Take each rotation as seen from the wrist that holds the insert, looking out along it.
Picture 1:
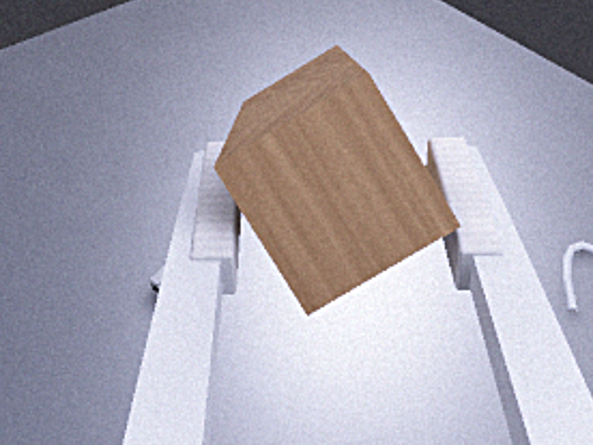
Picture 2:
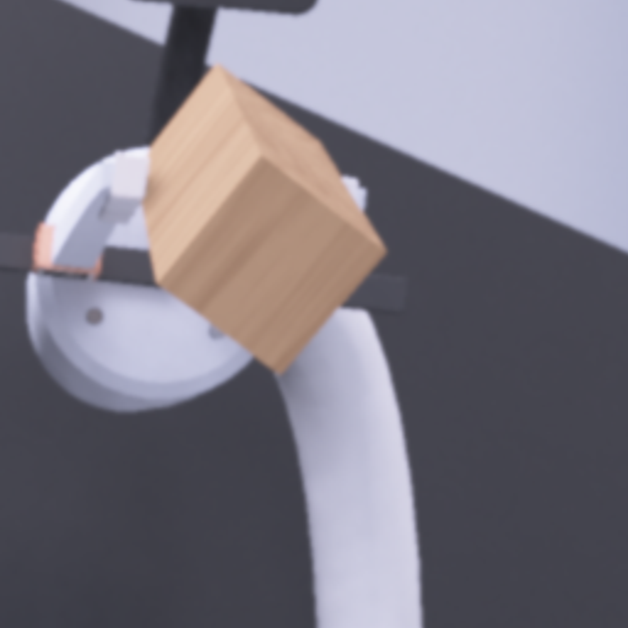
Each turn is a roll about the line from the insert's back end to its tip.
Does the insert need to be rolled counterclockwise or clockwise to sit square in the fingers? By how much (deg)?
30° clockwise
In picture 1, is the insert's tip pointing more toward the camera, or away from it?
away
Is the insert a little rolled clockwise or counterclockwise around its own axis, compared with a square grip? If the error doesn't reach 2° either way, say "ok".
counterclockwise
